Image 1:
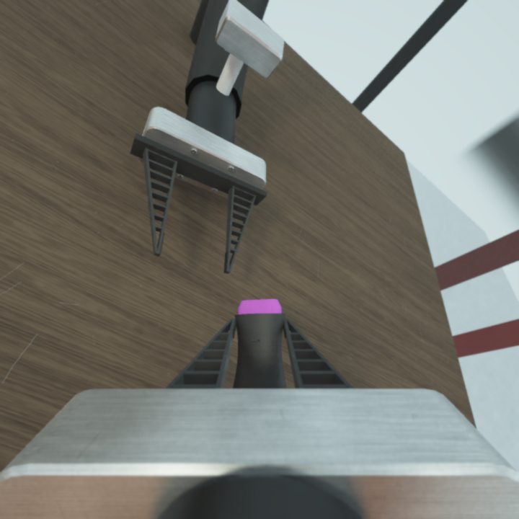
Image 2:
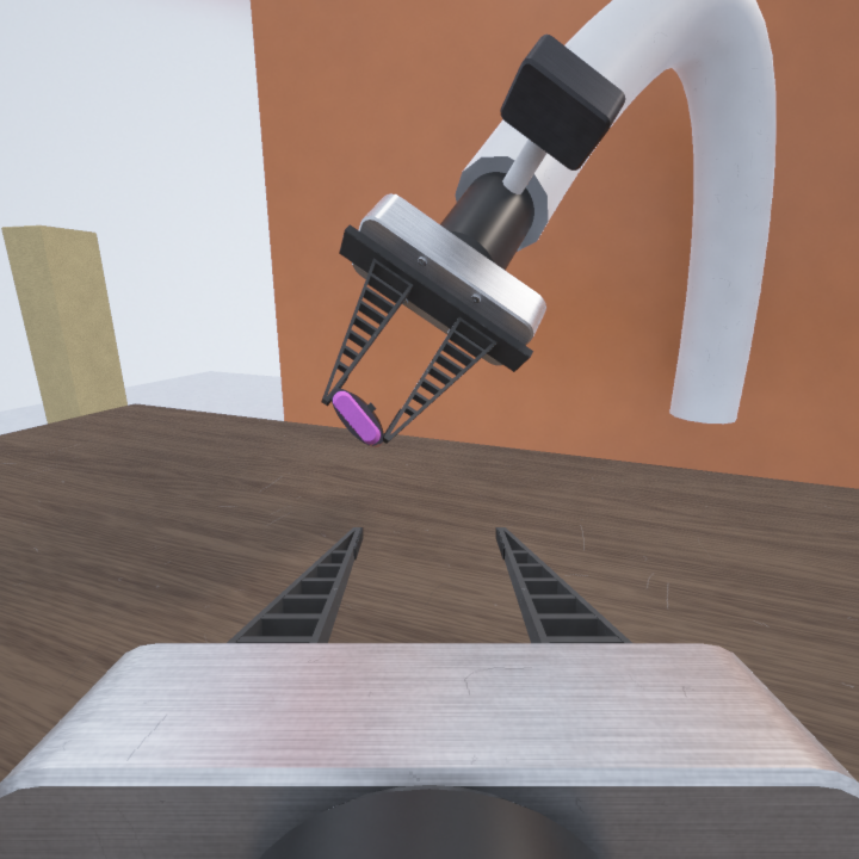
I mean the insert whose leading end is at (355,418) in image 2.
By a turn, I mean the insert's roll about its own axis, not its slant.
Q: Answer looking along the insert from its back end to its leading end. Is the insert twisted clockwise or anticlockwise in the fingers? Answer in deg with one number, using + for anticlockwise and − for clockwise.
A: 18
